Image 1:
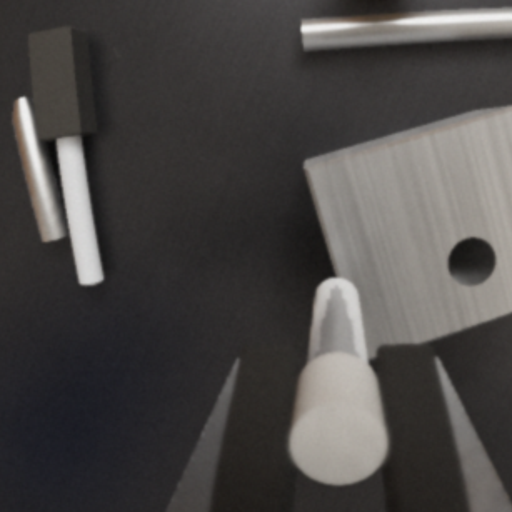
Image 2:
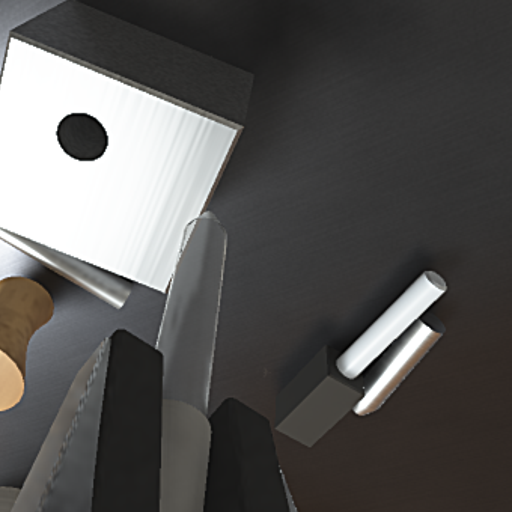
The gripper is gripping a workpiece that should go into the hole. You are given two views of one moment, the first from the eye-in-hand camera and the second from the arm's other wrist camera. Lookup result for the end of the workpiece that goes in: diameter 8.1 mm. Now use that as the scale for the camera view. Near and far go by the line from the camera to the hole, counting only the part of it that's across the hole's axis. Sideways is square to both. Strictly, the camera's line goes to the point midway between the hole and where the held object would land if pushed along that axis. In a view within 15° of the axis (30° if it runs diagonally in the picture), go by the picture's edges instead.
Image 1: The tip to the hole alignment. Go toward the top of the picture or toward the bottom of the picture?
Up
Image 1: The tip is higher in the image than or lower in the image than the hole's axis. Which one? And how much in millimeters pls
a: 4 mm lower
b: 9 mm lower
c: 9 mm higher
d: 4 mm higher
a
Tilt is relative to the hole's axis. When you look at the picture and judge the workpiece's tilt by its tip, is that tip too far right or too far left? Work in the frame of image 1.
The tip is too far right.
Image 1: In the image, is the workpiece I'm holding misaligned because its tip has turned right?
Yes
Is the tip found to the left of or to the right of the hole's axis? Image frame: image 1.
Left
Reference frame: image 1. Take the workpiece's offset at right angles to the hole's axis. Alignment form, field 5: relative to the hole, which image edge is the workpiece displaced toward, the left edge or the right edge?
Left edge
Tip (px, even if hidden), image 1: (336, 289)
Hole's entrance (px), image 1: (472, 261)
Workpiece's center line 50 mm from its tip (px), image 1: (337, 394)
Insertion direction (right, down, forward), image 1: [-0.07, -0.03, 1.00]
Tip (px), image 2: (208, 215)
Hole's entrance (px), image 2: (82, 137)
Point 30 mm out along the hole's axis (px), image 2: (17, 216)
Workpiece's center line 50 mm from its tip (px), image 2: (169, 438)
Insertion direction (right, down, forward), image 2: [0.16, -0.45, 0.88]
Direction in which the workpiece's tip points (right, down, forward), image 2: [0.12, -0.47, 0.87]
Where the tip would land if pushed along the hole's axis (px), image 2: (210, 208)
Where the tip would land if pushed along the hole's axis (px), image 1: (335, 285)
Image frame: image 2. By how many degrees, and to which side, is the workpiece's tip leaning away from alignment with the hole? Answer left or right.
2 degrees, left
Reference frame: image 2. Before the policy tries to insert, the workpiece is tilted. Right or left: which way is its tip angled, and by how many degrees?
Left, 2 degrees
